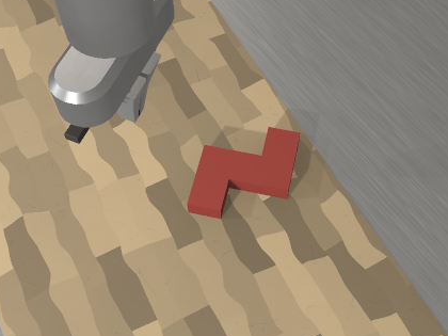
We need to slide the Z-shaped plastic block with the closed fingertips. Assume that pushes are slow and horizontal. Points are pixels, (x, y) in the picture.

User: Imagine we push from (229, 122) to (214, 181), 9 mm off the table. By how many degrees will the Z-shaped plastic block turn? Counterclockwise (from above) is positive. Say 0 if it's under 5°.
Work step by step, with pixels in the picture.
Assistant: In the picture, it goes mostly down.
The center of mass is at (245, 171).
The push's line passes left of the center of mass.
Pushing down, left of the center of mass, turns it counterclockwise.
Answer: 37
